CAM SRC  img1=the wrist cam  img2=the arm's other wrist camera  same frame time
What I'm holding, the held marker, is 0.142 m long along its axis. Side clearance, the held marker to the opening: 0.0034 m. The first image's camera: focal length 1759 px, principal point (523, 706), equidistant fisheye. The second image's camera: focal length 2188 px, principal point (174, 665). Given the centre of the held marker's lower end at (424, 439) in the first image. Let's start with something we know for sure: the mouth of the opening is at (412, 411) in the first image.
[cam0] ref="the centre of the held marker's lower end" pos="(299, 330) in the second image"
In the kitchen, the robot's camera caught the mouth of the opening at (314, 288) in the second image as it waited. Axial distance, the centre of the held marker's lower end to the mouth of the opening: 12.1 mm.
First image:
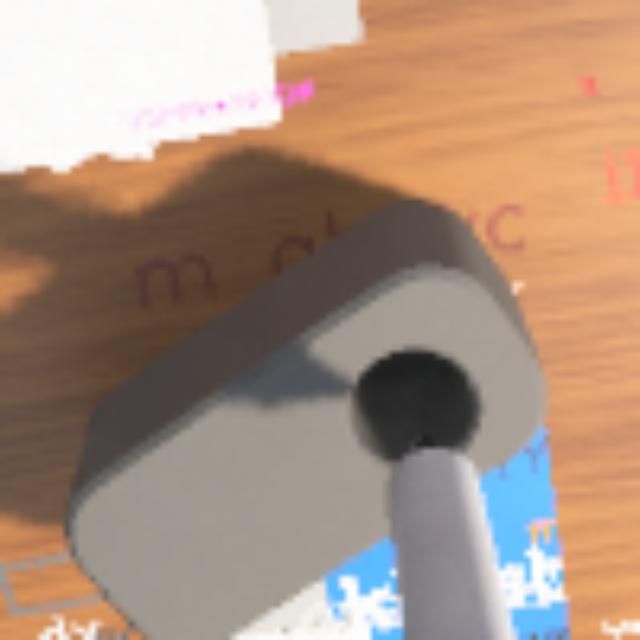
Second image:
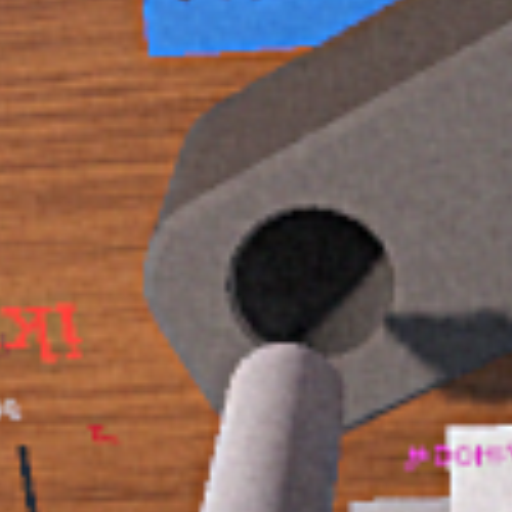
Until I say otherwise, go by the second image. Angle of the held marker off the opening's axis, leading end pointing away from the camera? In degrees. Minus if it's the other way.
0
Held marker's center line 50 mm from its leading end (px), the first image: (451, 598)
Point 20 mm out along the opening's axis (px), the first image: (420, 463)
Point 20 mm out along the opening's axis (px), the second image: (303, 356)
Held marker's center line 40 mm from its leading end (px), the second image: (271, 488)
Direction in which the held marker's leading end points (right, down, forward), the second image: [0.12, -0.55, 0.83]
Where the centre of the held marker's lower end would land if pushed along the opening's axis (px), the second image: (305, 290)
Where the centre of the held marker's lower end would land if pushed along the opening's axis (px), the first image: (418, 408)
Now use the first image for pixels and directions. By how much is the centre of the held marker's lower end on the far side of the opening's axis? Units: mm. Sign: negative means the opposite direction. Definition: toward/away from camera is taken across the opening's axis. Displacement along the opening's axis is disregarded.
0
